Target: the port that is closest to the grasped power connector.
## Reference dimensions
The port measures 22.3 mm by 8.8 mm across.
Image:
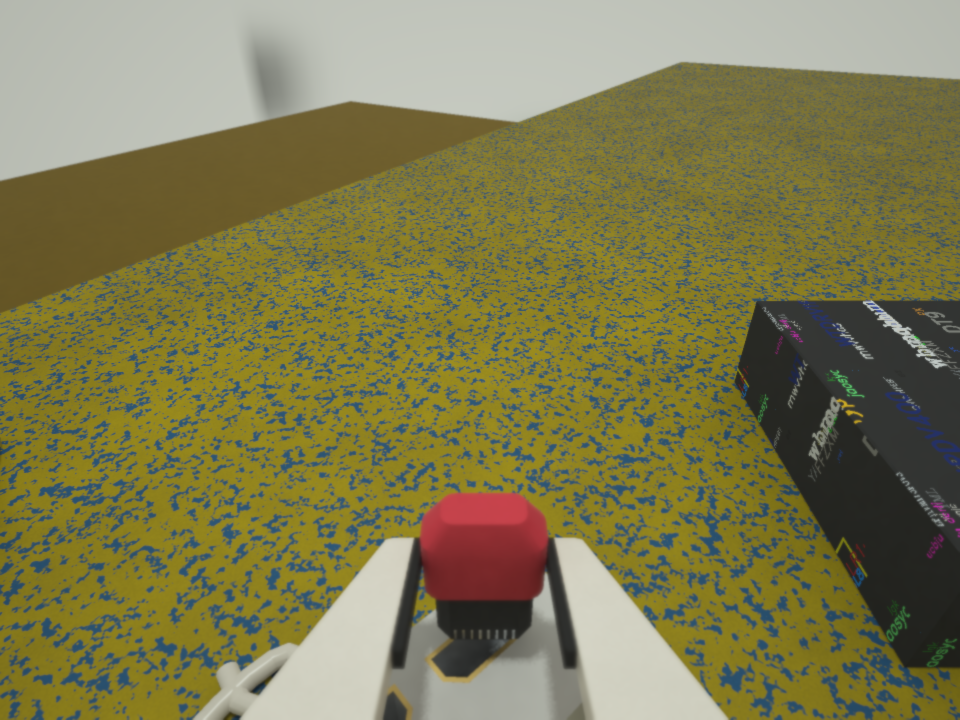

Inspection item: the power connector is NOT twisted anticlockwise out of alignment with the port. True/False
True

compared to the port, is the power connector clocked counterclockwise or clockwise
clockwise

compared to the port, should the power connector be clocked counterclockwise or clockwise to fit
counterclockwise

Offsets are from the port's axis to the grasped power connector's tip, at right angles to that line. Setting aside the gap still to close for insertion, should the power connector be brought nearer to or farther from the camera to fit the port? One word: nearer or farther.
nearer

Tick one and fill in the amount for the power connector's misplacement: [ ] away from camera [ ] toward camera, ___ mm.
Away from camera, 1 mm

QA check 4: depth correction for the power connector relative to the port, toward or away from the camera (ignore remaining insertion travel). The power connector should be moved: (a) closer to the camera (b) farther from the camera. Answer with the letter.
a

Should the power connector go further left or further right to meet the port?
left

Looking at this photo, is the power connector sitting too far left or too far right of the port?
It's sitting too far right.

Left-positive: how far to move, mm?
1 mm
